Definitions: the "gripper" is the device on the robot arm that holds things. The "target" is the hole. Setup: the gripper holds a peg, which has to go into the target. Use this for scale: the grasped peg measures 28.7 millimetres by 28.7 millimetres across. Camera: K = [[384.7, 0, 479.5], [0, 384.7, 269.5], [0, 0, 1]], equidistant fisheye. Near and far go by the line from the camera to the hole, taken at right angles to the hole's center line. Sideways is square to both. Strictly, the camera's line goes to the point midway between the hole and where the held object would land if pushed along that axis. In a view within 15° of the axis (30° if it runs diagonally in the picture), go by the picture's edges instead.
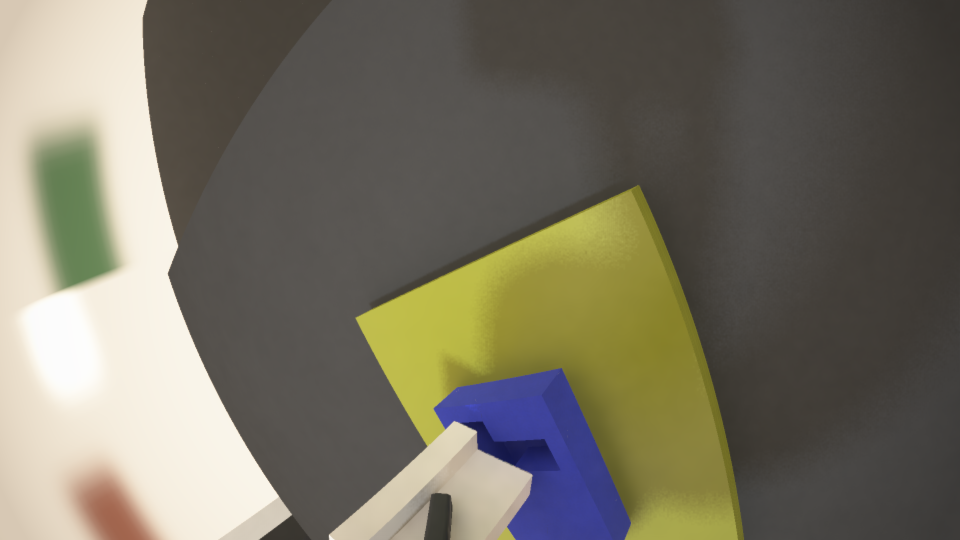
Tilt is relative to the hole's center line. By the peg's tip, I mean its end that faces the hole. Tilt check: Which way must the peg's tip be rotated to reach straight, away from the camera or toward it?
The tip must be rotated 2° away from the camera.
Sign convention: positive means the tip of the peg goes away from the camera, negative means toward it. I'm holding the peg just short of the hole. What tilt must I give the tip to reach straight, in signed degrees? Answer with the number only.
2
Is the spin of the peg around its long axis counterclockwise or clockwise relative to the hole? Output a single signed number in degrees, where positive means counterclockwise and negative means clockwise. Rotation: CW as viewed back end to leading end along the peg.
-32
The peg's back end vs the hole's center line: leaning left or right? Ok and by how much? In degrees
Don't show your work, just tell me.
0 degrees
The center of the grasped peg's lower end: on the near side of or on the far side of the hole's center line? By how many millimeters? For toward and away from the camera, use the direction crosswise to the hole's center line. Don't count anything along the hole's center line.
Far side, 4.0 mm
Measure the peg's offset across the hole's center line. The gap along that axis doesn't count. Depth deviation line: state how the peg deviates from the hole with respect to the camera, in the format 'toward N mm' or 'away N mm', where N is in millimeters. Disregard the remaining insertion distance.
away 4.0 mm
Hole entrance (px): x=513, y=456
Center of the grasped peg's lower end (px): x=494, y=464
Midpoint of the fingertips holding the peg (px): x=444, y=515
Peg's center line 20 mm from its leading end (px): x=458, y=506
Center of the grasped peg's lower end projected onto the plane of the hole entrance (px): x=501, y=456
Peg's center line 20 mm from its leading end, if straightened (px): x=459, y=506
